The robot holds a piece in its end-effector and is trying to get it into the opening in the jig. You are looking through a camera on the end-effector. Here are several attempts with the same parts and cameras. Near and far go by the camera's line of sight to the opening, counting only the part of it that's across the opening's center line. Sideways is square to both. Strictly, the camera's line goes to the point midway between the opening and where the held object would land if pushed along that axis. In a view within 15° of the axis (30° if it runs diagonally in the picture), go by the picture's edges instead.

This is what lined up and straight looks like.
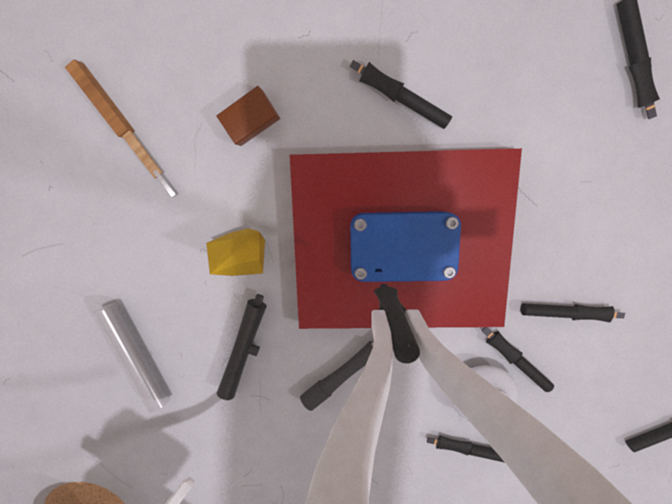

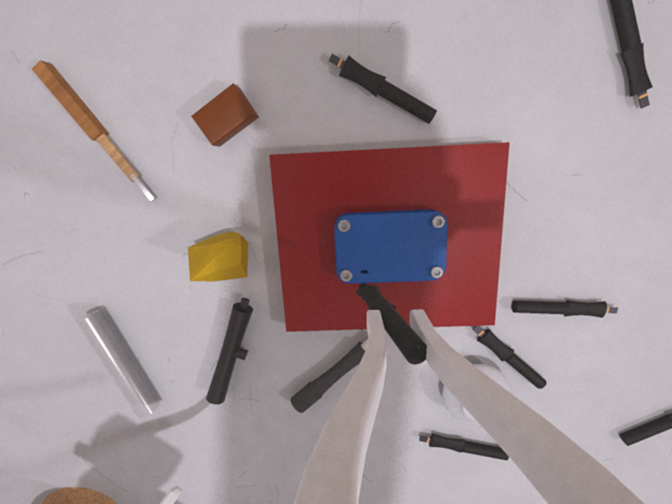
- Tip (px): x=362, y=284
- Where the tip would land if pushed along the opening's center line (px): x=360, y=270

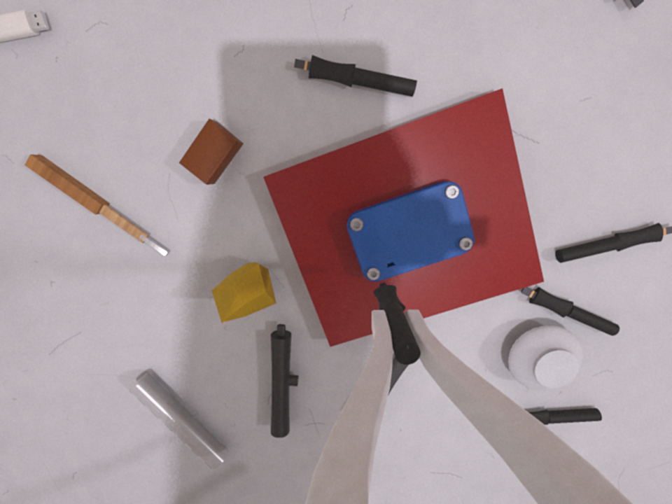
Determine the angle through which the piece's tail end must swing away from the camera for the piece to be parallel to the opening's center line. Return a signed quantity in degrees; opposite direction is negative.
0
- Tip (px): x=382, y=284
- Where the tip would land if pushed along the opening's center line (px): x=379, y=275

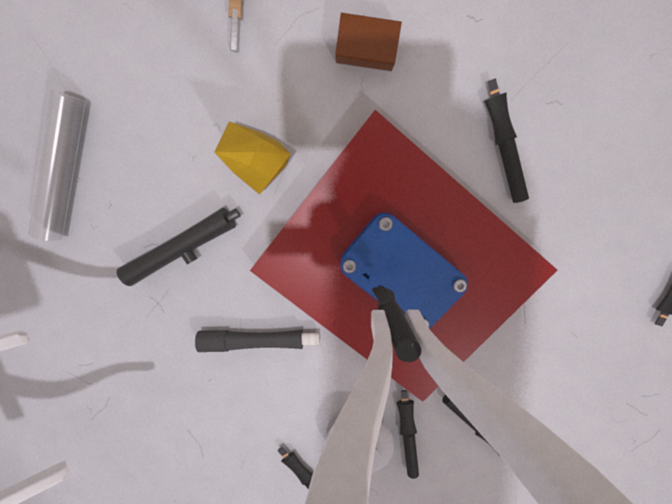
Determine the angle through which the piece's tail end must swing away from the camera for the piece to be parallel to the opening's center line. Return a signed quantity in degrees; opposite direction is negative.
1
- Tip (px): x=381, y=287
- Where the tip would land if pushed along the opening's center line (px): x=379, y=281

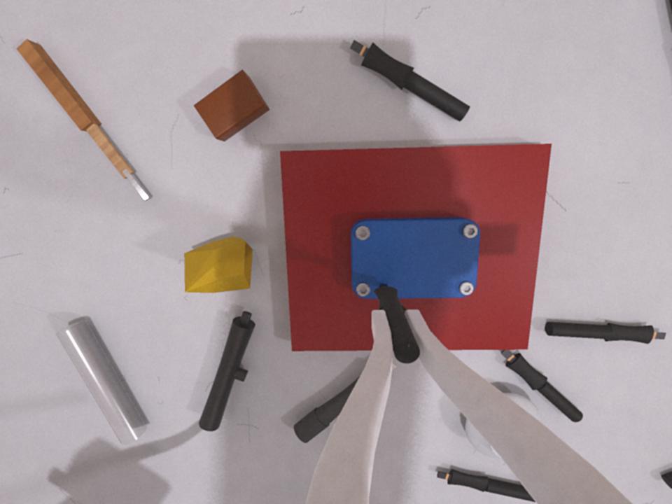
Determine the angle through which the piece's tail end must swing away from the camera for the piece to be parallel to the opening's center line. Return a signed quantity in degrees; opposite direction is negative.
0
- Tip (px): x=383, y=285
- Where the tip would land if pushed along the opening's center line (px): x=383, y=285

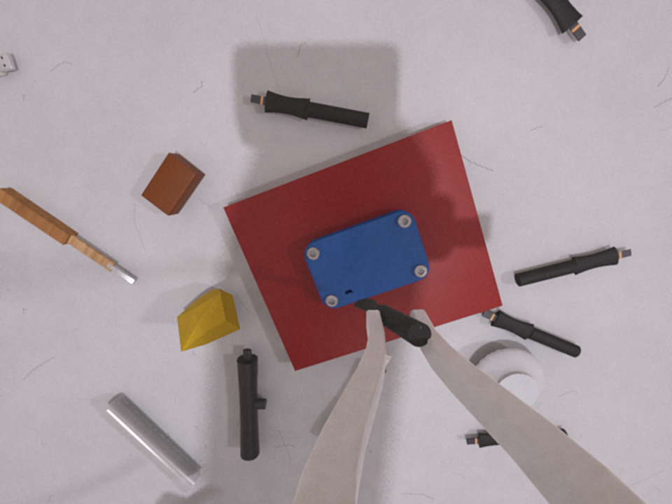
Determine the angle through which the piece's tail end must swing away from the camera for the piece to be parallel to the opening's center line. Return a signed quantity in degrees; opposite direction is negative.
11
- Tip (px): x=360, y=301
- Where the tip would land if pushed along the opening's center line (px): x=359, y=289

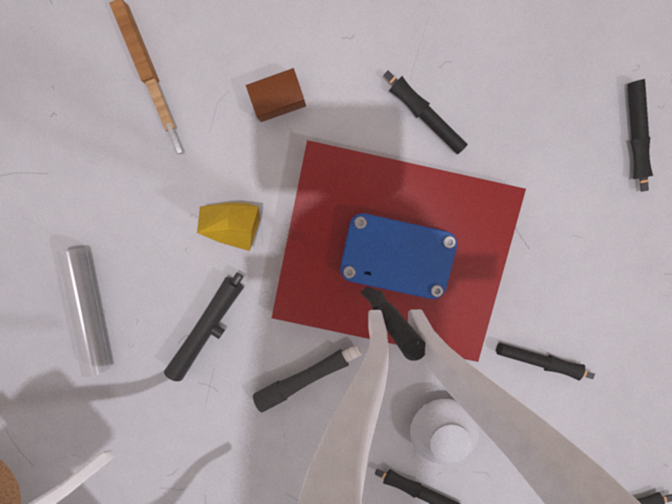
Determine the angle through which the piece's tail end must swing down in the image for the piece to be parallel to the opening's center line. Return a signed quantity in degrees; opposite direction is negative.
-5
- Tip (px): x=368, y=288
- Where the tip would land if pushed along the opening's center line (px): x=364, y=279

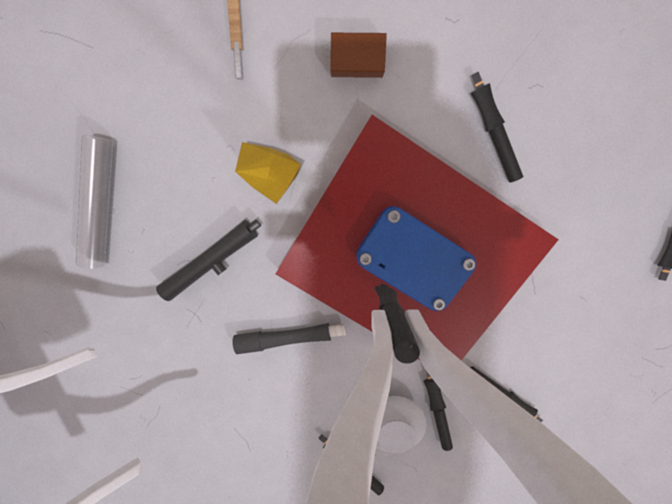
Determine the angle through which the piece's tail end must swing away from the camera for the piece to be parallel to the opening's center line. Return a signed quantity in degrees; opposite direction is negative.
0
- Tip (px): x=383, y=285
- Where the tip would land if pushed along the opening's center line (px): x=378, y=271
